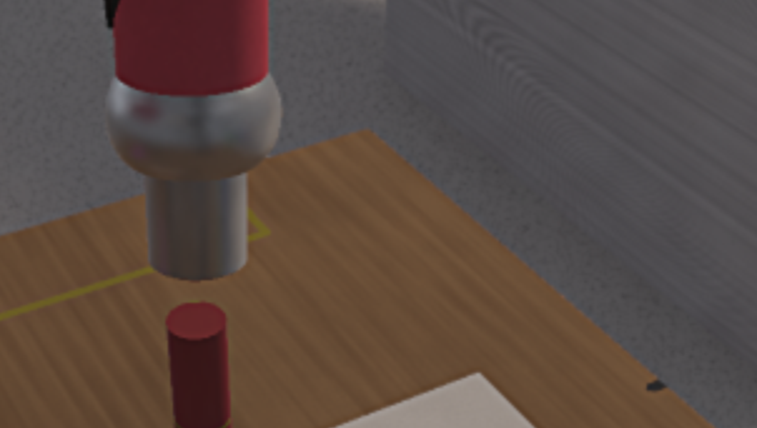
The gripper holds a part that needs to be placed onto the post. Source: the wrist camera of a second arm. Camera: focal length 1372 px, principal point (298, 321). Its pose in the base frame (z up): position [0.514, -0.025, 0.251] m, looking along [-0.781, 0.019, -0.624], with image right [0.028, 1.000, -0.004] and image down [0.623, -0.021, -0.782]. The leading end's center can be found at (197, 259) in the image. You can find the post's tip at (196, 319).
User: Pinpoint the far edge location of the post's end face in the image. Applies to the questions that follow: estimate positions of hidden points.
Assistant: (195, 301)
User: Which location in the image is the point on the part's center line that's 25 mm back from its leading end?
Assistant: (191, 56)
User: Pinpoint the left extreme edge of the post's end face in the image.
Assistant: (165, 321)
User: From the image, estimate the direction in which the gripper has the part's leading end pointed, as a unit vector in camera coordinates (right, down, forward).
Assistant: [-0.01, 0.88, 0.48]
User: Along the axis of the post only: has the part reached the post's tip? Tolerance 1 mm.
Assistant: No
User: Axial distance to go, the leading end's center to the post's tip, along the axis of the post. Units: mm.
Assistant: 10.8 mm
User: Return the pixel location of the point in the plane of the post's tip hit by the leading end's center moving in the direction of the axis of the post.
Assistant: (202, 330)
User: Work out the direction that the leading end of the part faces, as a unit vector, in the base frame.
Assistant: [0.17, -0.02, -0.99]
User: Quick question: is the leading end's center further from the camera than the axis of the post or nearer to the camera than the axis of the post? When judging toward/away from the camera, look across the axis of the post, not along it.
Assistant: Nearer
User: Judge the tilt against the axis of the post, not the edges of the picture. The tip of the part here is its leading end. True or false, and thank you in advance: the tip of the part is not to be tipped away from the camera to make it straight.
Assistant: False
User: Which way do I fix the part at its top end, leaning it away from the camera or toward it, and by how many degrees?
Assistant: Toward the camera, 10°
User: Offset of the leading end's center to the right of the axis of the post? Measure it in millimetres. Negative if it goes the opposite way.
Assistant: 0.7
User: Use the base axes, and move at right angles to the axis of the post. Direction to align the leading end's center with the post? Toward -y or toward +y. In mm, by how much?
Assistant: -y, 0.8 mm
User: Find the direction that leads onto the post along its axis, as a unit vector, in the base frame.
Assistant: [0.00, 0.00, -1.00]
